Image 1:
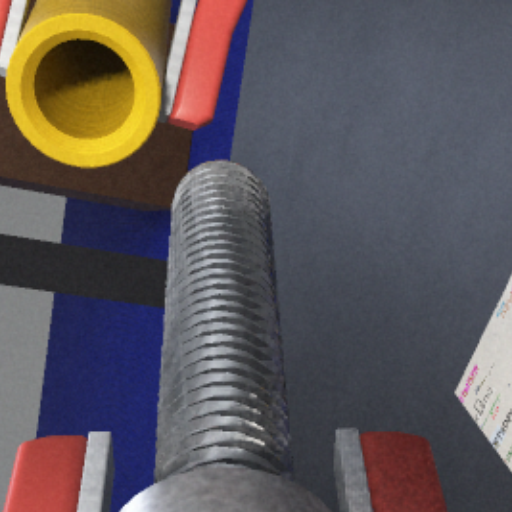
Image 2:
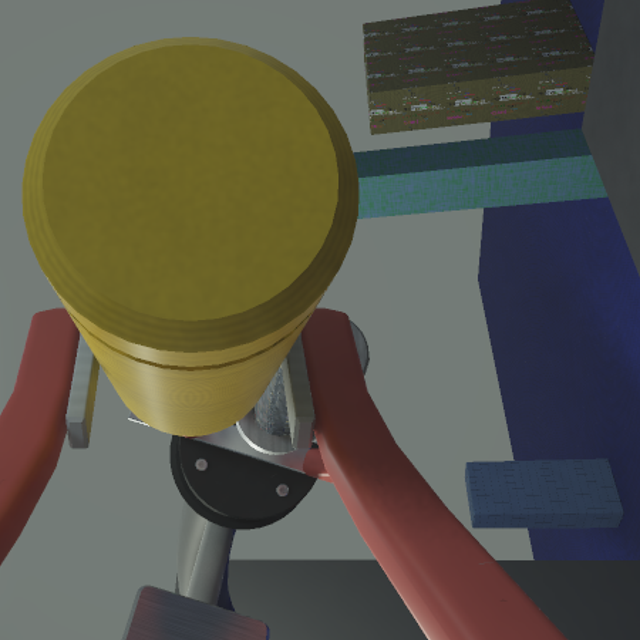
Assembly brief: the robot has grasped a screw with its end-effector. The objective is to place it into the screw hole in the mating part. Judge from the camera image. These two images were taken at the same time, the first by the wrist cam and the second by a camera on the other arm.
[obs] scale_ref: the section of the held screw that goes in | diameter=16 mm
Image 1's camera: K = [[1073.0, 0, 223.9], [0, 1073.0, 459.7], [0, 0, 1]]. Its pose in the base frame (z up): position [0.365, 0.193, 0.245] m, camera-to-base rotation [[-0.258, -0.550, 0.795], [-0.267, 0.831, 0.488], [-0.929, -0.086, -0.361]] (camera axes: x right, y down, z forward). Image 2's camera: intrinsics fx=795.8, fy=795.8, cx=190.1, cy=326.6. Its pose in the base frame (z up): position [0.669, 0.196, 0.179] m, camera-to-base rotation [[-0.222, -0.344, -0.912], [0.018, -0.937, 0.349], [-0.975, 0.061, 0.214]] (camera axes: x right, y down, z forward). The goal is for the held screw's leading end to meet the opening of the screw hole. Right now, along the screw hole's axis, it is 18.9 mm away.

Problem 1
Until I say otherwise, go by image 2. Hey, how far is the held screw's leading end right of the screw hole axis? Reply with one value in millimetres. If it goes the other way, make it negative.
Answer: 25.5
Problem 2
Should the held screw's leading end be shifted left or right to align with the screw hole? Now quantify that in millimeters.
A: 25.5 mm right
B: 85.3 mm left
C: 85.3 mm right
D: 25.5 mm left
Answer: D
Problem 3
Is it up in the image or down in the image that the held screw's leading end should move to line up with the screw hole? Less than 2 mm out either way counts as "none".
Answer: down
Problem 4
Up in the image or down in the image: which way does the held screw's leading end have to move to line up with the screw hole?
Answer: down
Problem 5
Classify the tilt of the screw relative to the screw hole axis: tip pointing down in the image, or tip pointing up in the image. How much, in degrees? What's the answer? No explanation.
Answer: 0°
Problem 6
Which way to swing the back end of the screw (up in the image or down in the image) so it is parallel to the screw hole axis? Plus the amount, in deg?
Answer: 0°
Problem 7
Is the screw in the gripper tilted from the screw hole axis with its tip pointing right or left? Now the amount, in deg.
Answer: 0°
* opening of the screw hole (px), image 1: (83, 94)
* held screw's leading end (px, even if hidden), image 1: (220, 204)
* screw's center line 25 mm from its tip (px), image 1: (221, 278)
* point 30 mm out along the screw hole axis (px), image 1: (64, 165)
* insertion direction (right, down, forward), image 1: [-0.01, -0.62, 0.79]
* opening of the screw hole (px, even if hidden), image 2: (190, 354)
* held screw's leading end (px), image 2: (328, 352)
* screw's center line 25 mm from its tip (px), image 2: (308, 374)
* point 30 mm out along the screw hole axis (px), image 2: (190, 383)
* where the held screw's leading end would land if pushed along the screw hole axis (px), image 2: (347, 329)
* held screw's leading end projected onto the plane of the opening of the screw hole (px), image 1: (220, 158)
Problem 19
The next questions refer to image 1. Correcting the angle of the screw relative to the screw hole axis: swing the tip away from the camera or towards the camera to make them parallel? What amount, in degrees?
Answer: 0°
